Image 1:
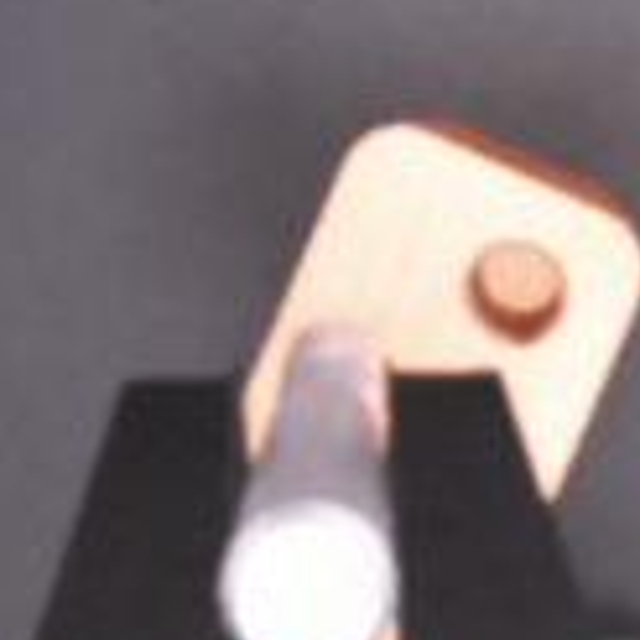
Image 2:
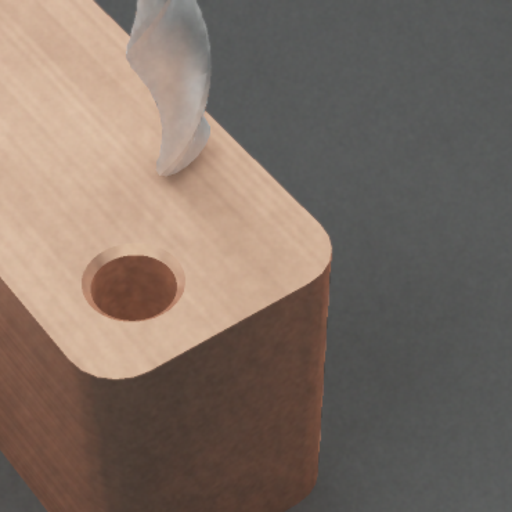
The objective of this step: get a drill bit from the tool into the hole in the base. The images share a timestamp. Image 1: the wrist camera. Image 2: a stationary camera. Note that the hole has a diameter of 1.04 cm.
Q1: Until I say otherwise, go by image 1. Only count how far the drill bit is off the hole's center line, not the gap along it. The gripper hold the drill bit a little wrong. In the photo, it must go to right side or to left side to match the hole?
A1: Right side

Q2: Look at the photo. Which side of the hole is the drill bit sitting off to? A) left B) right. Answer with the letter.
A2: A

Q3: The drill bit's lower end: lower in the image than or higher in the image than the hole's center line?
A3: Lower

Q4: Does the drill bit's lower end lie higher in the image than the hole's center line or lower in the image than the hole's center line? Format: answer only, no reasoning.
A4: Lower
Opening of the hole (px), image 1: (514, 292)
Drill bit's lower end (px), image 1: (331, 342)
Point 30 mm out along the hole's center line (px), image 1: (502, 338)
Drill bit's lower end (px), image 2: (183, 148)
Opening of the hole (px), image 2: (133, 281)
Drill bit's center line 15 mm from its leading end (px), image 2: (170, 70)
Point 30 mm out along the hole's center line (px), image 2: (120, 94)
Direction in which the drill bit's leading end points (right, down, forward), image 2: [0.11, 0.50, 0.86]
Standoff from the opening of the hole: 1 mm
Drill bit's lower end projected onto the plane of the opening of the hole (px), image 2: (183, 154)
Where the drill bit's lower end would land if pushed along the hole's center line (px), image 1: (333, 340)

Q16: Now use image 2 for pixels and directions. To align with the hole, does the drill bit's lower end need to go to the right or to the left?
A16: Left
